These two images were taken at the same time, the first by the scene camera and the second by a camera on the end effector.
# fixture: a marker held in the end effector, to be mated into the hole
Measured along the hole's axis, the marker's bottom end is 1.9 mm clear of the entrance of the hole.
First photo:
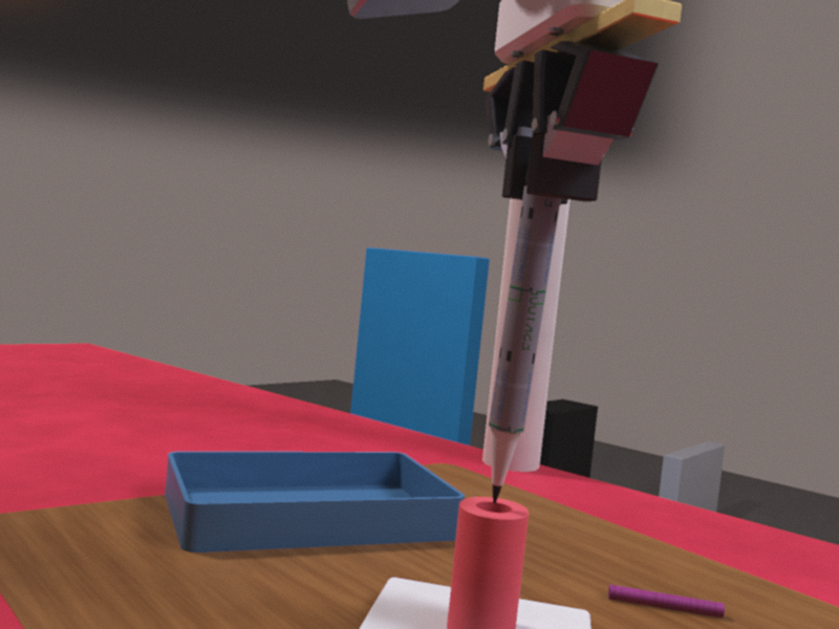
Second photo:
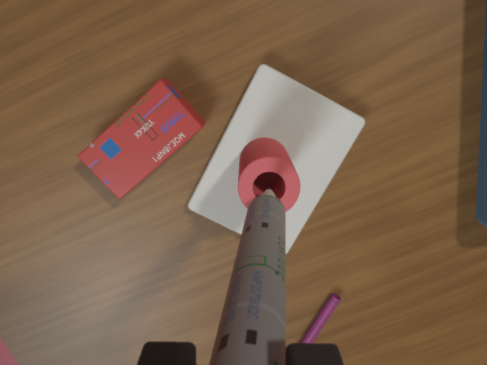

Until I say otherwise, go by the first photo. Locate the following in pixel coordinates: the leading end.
[494, 502]
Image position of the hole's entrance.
[494, 507]
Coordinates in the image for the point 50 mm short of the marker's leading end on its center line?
[513, 379]
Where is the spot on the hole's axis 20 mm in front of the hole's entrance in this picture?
[499, 457]
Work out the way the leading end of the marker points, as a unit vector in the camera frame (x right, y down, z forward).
[-0.13, 0.98, 0.15]
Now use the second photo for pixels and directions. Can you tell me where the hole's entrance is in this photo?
[269, 187]
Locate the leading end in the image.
[269, 188]
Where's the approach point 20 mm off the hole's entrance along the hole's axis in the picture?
[272, 202]
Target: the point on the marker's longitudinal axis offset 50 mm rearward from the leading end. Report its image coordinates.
[263, 233]
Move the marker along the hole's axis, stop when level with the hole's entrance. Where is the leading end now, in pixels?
[269, 187]
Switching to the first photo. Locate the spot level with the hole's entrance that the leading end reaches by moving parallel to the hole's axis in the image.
[493, 507]
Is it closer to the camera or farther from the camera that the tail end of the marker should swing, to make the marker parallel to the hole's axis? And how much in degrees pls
farther, 5°
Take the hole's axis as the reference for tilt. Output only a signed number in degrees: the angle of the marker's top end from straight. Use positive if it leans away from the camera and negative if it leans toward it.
-5
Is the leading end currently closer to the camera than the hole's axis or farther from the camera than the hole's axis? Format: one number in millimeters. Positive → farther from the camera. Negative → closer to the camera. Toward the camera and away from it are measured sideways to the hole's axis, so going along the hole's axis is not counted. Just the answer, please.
0
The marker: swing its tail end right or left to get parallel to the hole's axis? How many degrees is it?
left, 3°
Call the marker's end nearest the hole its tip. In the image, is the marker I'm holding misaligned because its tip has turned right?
No
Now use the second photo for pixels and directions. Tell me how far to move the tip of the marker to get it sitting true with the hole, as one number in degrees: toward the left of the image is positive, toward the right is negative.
5°
